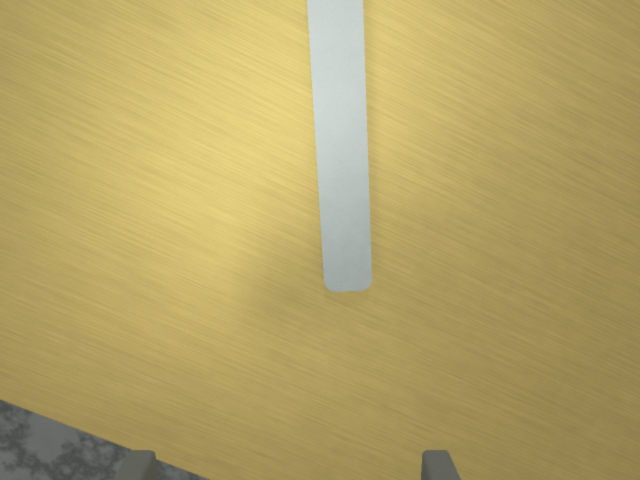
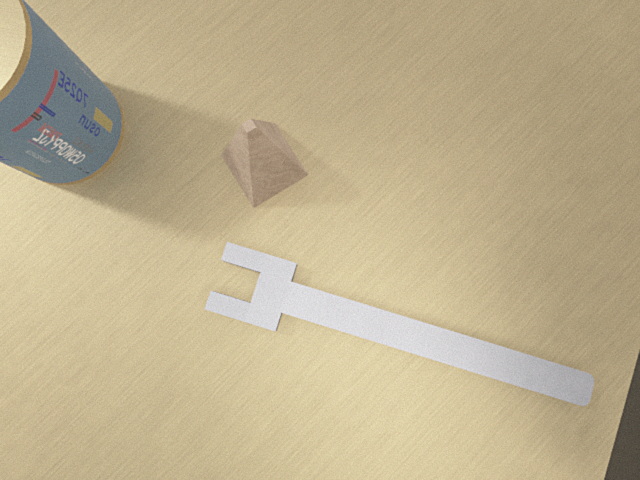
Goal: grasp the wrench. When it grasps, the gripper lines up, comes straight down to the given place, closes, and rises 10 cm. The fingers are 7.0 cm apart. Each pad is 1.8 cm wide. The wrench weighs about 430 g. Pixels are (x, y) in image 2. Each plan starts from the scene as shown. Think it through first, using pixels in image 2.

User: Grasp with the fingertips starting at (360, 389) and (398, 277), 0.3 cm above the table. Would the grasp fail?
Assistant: Way in: clear.
The fingers overlap it by 0.8 cm from their tips.
Width at the pads: 1.8 cm
Once gripped, the pads press on it head-on.
Weight: about 430 g
Center of mass: (382, 326), 0.1 cm horizontally from the middle of where it's gripped
The pads can hold that.
Answer: No.

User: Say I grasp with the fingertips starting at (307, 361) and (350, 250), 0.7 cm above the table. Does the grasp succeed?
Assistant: Way in: clear.
The fingers overlap it by 0.4 cm from their tips.
Width at the pads: 1.9 cm
Once gripped, the pads press on it head-on.
Weight: about 430 g
Center of mass: (382, 326), 3.4 cm horizontally from the middle of where it's gripped
The pads can hold that.
Answer: Yes.

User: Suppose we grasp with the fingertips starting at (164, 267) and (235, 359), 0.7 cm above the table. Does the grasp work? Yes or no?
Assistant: Way in: clear.
The fingers overlap it by 0.4 cm from their tips.
They meet a corner or a slope.
That's too steep for friction to hold.
Answer: No

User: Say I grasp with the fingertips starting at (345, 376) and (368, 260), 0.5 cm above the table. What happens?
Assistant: Way in: clear.
The fingers overlap it by 0.6 cm from their tips.
Width at the pads: 1.9 cm
Once gripped, the pads press on it about 5° from head-on.
Weight: about 430 g
Center of mass: (382, 326), 1.6 cm horizontally from the middle of where it's gripped
The pads can hold that.
Answer: It's held firmly, and lifts cleanly.
